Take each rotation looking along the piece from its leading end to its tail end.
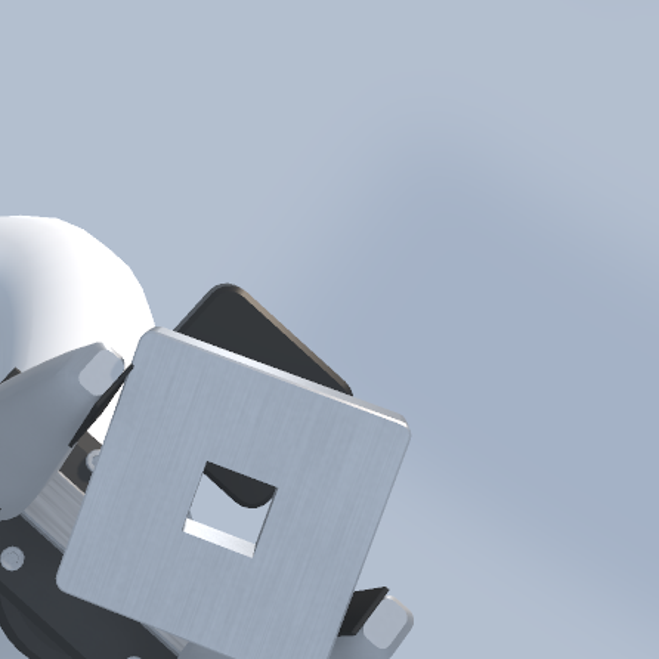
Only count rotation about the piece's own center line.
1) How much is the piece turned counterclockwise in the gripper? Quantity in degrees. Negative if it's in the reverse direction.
21.3
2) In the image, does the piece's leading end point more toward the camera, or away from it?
Toward
